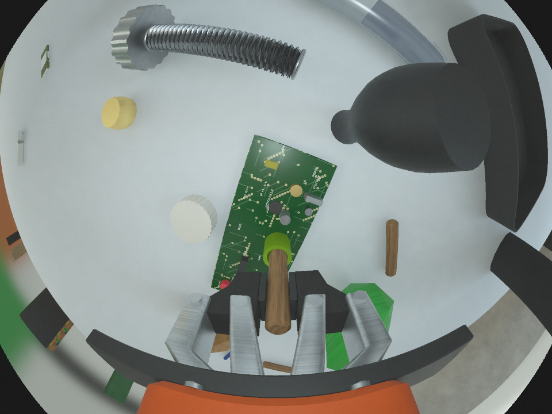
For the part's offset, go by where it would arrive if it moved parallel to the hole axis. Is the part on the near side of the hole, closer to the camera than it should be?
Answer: Yes
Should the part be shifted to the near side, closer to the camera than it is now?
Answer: No
